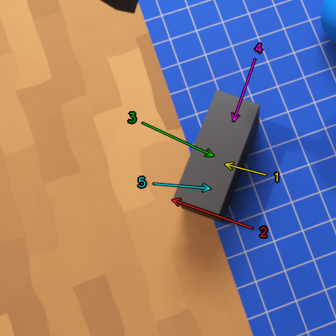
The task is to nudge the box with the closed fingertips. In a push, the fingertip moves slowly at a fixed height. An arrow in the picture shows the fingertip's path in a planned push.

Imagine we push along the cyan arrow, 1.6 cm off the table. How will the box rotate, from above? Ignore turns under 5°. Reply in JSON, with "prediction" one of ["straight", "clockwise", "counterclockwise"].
{"prediction": "counterclockwise"}
